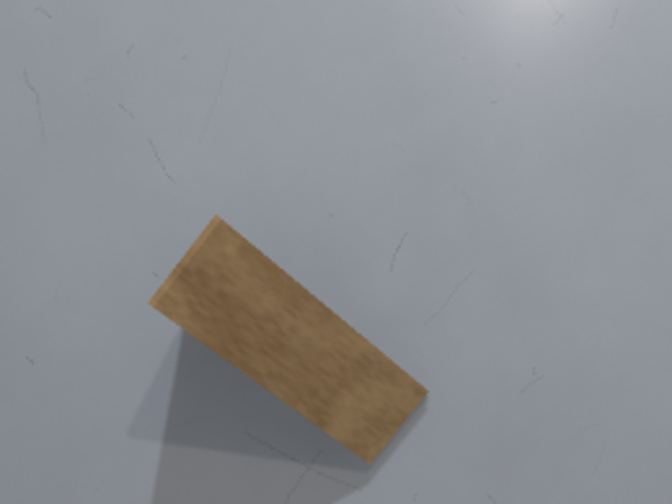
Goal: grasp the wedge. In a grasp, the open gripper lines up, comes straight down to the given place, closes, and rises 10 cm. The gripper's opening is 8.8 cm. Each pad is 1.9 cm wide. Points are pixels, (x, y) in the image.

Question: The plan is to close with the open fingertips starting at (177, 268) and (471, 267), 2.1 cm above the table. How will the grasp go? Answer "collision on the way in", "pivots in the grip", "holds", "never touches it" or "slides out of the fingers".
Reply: collision on the way in
